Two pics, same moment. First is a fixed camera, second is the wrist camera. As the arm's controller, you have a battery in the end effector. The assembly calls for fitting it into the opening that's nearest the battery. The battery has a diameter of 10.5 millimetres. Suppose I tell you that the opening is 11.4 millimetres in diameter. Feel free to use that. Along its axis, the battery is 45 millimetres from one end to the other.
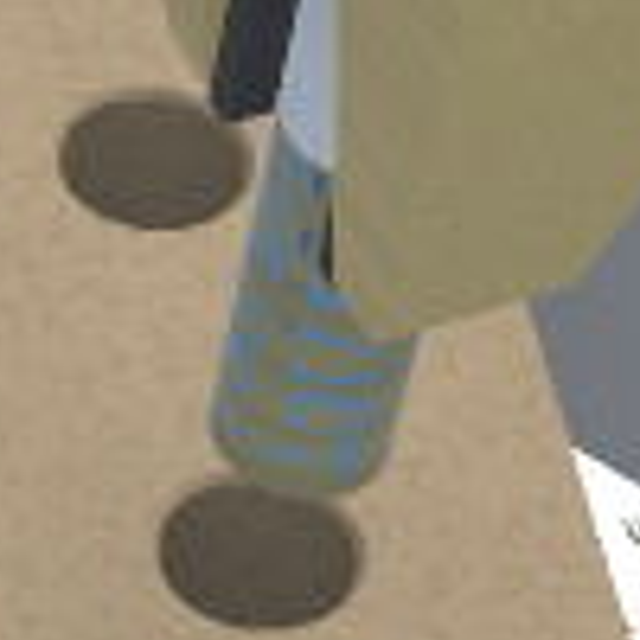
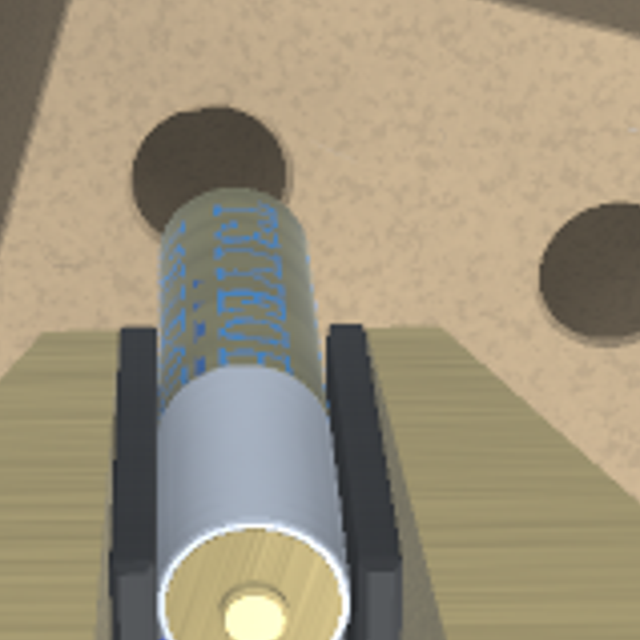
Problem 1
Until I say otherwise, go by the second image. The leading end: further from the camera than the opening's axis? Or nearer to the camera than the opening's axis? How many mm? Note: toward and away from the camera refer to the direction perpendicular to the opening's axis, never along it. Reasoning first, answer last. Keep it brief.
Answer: The second image: leading end at (233, 253), opening at (209, 180)
The first image: leading end at (300, 431), opening at (257, 549)
Let g be the gap along the axis, d the offset away from the second image's camera, and s the offset to the right in the second image
s ≈ 0.5 mm
In the second image it looks 5.4 mm out along the axis: 0.4 g + 0.92 d = 5.4
In the first image it looks 6.9 mm out along the axis: 0.68 g + 0.53 d + 0.51 s = 6.9
Solving: g = 7.9 mm, d = 2.5 mm
Answer: Further, 2.5 mm

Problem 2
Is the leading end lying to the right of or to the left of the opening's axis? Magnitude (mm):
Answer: Right, 0.5 mm
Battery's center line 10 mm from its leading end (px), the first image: (327, 315)
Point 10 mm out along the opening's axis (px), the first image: (276, 427)
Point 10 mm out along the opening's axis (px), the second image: (222, 236)
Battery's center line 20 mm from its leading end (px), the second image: (241, 389)
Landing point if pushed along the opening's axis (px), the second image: (222, 208)
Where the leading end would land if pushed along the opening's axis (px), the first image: (284, 526)
